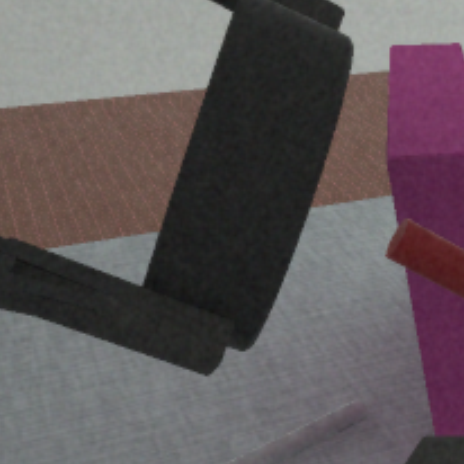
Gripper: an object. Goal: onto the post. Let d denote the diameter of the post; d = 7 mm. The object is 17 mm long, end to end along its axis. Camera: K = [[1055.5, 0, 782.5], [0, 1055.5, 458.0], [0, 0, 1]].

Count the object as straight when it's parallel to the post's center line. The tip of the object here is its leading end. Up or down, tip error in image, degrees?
Up 8.2°
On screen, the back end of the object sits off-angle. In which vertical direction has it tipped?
Down
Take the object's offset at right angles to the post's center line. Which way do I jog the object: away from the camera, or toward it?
toward
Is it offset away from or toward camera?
Away
